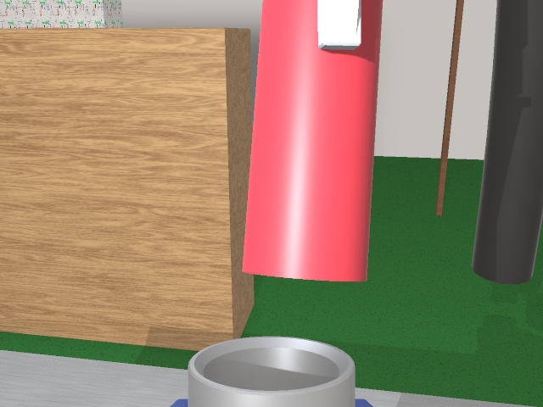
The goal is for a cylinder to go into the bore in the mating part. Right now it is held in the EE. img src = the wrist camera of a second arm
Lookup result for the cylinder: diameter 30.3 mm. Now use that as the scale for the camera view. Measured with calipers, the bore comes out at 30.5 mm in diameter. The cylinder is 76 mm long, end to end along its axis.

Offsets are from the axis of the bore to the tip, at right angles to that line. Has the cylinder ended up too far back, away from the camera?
Yes

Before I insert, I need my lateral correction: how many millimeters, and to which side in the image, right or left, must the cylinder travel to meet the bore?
7.6 mm, left

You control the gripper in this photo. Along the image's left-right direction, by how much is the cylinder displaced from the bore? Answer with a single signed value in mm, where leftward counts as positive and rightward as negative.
-7.6 mm

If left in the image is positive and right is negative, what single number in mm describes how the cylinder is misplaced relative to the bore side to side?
-7.6 mm

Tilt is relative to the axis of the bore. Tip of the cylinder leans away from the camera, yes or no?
No

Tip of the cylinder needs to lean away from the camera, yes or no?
Yes

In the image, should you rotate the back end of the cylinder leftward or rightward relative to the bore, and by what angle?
Leftward, 3.9°
